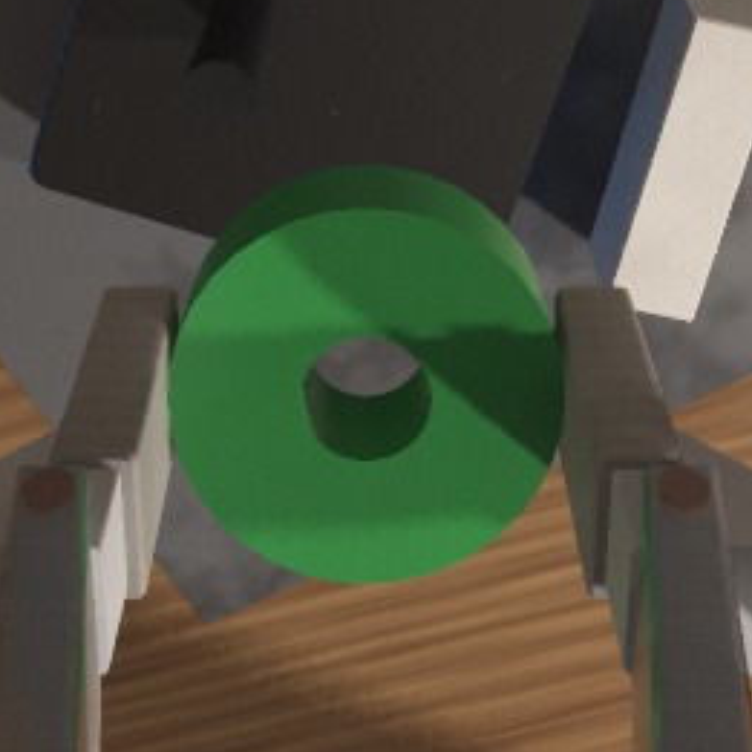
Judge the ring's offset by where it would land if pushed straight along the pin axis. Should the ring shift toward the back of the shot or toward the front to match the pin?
Toward the front

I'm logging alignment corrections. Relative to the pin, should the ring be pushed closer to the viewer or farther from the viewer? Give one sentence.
It should be pushed closer to the viewer.

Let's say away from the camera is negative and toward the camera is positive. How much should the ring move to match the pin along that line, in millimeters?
+9.1 mm

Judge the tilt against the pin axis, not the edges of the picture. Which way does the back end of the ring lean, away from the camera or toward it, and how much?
Toward the camera, 3 degrees.

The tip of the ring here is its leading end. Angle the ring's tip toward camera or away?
toward

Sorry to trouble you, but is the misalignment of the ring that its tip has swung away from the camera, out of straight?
Yes

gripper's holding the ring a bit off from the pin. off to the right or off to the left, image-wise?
to the right
